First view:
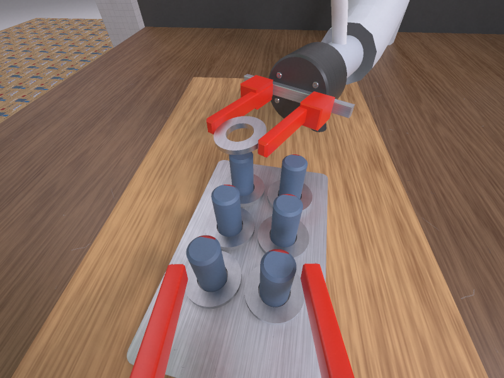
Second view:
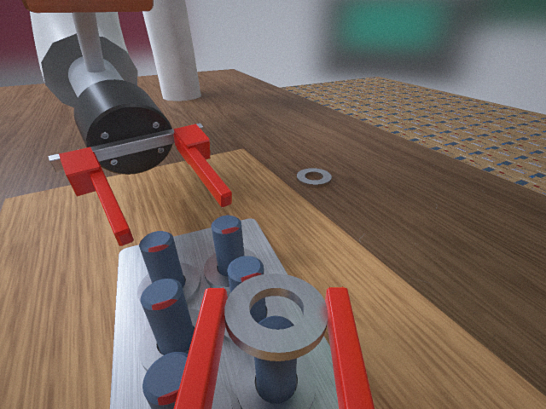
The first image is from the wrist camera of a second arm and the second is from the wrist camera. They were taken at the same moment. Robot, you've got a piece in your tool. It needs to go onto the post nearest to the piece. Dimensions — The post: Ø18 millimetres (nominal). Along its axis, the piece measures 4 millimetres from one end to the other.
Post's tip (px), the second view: (275, 332)
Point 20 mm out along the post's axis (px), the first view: (239, 129)
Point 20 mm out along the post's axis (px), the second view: (274, 299)
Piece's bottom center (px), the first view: (240, 137)
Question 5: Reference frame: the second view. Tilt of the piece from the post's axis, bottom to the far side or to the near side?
Near side
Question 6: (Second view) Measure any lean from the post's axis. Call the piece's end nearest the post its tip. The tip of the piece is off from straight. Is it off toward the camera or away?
toward
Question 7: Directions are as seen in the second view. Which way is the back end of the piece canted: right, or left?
It's canted right.
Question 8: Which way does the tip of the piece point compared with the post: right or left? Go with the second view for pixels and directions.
Left
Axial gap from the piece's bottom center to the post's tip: 13.1 mm
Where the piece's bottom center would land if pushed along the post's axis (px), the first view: (241, 152)
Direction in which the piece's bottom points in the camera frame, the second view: [-0.07, 0.90, 0.43]
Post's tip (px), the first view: (240, 153)
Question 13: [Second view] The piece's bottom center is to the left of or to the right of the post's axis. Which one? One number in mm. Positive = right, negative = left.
0.6
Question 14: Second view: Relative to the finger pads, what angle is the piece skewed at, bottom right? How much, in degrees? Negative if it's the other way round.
-4
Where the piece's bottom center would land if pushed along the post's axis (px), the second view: (276, 336)
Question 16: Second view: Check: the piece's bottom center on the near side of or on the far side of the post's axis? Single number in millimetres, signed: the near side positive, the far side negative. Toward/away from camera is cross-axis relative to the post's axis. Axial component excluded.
1.8
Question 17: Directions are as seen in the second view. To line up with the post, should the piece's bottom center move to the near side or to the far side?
Far side
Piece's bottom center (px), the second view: (276, 315)
